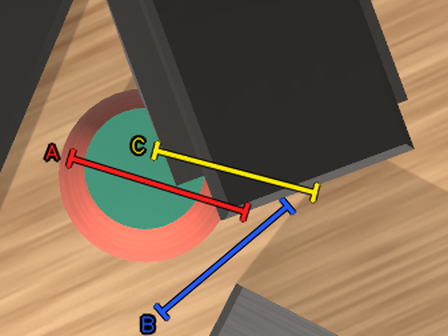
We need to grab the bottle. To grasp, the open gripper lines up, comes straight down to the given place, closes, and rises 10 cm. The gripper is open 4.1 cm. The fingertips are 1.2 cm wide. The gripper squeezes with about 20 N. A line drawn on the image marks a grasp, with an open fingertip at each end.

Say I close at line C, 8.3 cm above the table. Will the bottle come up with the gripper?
No
